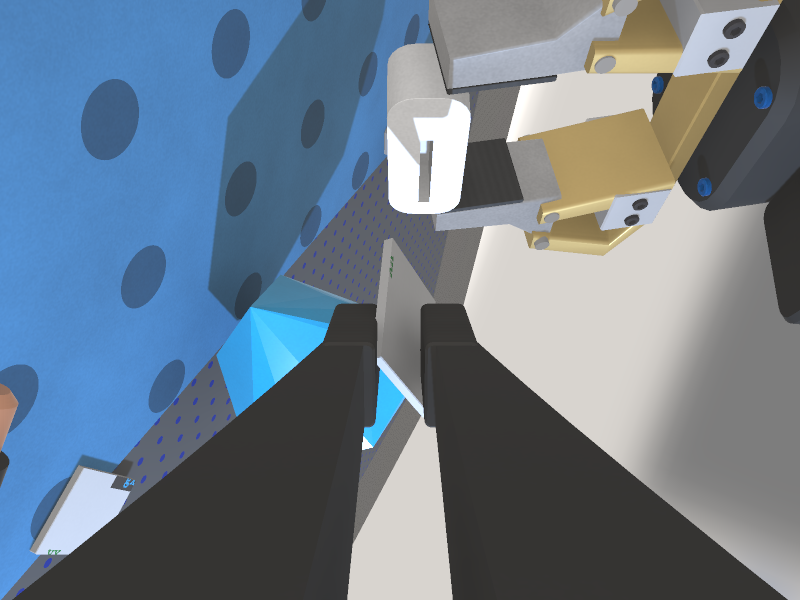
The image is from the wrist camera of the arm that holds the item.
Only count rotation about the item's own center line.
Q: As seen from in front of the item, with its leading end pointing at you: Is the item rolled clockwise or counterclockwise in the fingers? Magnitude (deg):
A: clockwise, 26°
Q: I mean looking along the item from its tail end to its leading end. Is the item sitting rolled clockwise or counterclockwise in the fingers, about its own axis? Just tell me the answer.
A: counterclockwise
